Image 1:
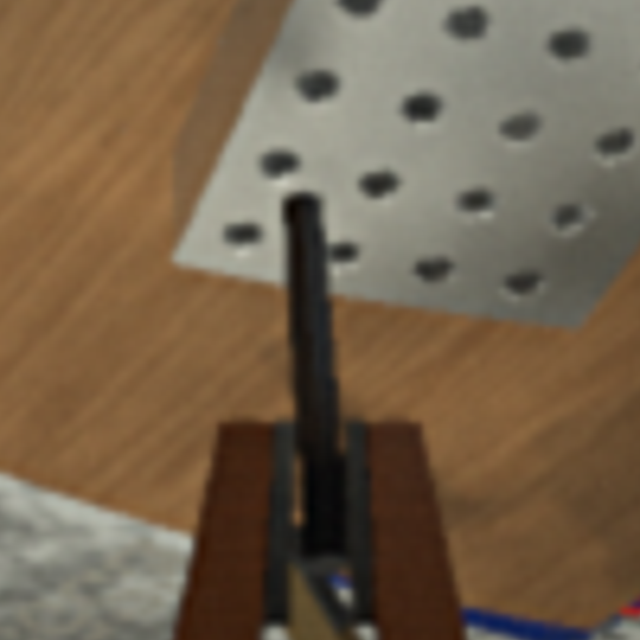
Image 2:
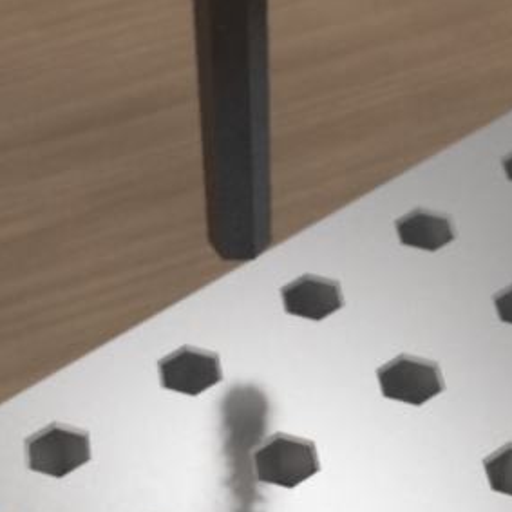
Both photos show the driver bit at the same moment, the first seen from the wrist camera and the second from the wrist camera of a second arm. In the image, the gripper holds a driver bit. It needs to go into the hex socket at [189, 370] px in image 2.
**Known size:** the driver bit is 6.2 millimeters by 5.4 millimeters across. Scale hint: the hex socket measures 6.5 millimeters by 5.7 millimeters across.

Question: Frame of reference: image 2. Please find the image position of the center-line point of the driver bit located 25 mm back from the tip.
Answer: [230, 20]

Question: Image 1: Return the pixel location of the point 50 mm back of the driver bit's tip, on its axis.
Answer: [324, 513]

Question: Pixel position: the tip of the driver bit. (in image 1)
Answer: [301, 203]

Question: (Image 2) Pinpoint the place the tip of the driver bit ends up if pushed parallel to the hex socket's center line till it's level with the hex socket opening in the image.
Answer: [243, 340]

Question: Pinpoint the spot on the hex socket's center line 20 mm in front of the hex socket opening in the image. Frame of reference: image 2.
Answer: [177, 222]

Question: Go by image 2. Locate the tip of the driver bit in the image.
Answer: [239, 243]

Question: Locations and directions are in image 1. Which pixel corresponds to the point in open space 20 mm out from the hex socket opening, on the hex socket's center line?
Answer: [285, 269]

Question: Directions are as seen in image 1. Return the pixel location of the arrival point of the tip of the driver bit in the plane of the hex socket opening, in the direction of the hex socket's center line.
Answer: [297, 135]

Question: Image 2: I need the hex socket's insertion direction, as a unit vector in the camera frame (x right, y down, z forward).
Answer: [0.04, 0.62, 0.79]

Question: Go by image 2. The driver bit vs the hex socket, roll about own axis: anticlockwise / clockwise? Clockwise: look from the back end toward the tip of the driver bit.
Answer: Anticlockwise

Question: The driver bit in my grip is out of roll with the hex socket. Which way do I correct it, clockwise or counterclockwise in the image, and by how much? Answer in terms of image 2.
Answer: Clockwise, by 20°.

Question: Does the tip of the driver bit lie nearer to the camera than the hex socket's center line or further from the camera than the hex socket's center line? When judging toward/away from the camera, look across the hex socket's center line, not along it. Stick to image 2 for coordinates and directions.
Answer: Further

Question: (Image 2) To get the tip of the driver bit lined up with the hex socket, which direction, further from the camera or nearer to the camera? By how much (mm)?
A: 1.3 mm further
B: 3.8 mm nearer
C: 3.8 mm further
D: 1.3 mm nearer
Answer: B

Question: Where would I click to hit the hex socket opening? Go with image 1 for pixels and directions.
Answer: [279, 166]

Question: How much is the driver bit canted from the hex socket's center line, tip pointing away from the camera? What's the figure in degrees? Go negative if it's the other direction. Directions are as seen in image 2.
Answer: 0

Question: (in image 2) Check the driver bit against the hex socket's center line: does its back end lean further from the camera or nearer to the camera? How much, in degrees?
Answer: 0°

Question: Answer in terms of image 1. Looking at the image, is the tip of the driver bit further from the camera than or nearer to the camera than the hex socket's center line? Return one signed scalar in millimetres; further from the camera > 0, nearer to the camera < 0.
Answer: -6.3

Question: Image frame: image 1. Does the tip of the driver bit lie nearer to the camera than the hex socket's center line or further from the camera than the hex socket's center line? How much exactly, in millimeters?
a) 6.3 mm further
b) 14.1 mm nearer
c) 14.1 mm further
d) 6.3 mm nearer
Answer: d
